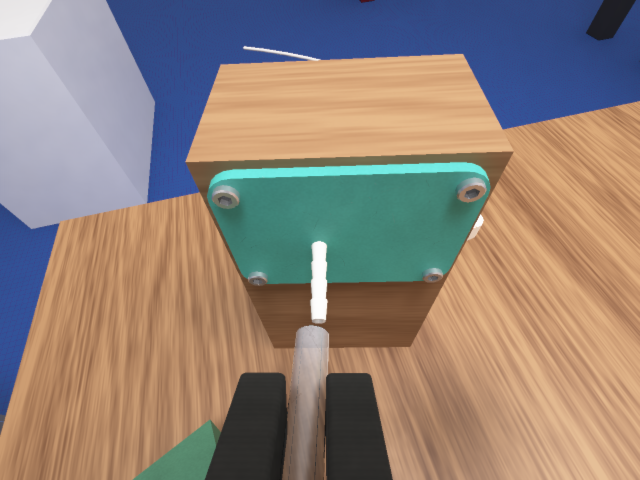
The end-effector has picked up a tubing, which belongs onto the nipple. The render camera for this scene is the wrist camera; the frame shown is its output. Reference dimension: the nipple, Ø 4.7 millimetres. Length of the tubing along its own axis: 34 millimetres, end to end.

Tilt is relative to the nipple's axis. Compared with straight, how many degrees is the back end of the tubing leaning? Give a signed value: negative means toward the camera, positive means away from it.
-10°

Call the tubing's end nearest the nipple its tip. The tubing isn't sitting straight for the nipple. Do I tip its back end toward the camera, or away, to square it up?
Away

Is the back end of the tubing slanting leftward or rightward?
It slants leftward.

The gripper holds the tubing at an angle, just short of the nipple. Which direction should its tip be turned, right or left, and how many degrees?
Left, 3 degrees

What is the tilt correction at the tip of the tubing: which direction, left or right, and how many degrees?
Left, 3°

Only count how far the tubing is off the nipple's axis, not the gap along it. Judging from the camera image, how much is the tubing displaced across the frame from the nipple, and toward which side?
2 mm toward the left

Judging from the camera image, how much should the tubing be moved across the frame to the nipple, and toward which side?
2 mm toward the right

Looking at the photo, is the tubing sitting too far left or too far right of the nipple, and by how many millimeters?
Too far left, 2 mm
